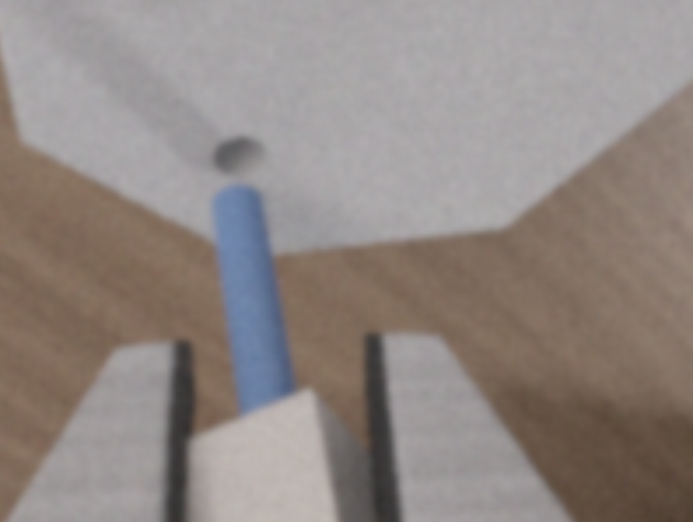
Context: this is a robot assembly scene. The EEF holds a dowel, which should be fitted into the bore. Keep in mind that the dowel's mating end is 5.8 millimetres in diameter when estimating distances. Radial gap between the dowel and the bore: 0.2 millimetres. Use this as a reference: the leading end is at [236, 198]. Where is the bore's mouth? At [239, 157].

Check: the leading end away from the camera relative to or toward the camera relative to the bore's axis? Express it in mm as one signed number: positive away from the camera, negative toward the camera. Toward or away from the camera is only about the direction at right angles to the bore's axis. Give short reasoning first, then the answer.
Leading end at [236, 198], bore at [239, 157]
Gap along the axis ≈ 3.1 mm
Pushed straight in, it lands at [234, 177]
Its miss has a component of 19.7 px away from the camera
Scale that way ≈ 6.34 px/mm
Offset = 19.7 / 6.34 = 3.1 mm
Final answer: 3.1
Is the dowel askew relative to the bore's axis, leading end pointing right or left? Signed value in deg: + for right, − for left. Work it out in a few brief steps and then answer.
Leading end at [236, 198]
30 mm back along its center line: [276, 449]
If it were straight, that would be at [254, 440]
The difference has a component of 21.0 px right
At about 10.74 px/mm, that's 21.0 / 10.74 = 2.0 mm
Its back end leans asin(2.0 / 30) = 4° that way, so its leading end points left
Final answer: -4
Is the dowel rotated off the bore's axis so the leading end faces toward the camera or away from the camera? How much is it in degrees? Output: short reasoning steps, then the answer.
If it were straight, the dowel would be seen about 47° from end-on
It's seen about 51° from end-on
Its back end leans 51 - 47 = 4° away from the camera, so its leading end points toward the camera
Final answer: 4° toward
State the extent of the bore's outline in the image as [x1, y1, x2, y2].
[212, 137, 267, 177]
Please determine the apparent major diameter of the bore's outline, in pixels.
56
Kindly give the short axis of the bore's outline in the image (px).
40
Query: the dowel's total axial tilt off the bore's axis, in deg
5
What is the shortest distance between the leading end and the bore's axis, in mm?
3.2
